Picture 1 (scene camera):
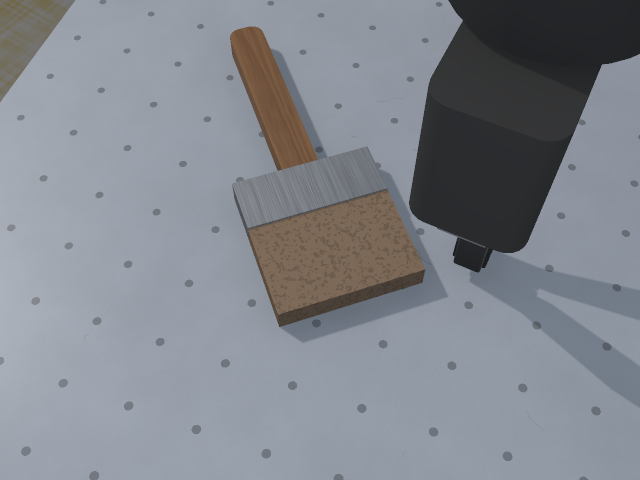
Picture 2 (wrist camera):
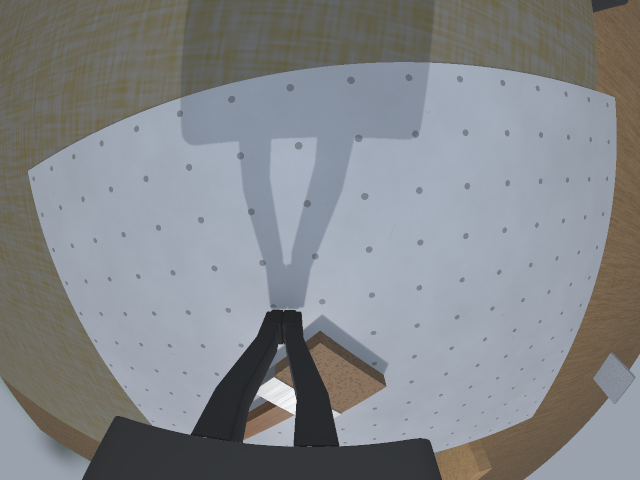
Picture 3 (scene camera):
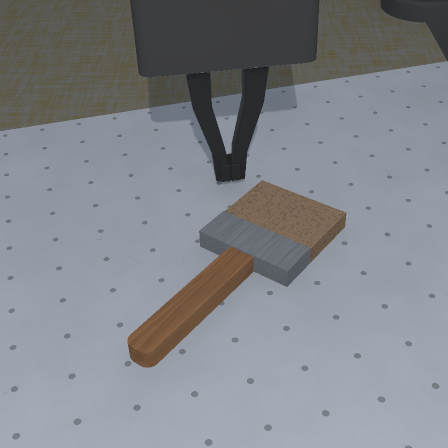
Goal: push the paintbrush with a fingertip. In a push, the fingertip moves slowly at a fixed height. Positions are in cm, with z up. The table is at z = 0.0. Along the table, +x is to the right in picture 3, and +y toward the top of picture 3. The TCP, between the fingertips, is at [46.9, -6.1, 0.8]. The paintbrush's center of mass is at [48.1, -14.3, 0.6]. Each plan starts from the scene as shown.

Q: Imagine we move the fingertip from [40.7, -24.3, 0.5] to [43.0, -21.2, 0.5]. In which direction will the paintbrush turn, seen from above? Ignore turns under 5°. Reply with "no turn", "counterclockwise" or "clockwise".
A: no turn

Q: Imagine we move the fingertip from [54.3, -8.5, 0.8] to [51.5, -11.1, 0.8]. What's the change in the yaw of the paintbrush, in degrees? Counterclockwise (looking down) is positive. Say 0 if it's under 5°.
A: 0

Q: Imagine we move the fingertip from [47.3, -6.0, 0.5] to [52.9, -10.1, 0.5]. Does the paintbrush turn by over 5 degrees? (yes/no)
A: yes

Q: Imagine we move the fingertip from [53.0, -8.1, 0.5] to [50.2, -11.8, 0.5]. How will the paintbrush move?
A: It slides along with almost no turn.

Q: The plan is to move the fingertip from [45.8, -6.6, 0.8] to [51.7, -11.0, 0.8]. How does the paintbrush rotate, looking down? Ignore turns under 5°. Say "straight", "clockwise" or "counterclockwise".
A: clockwise

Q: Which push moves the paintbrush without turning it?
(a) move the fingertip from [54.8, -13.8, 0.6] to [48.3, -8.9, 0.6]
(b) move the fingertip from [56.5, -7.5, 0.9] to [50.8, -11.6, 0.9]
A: (b)
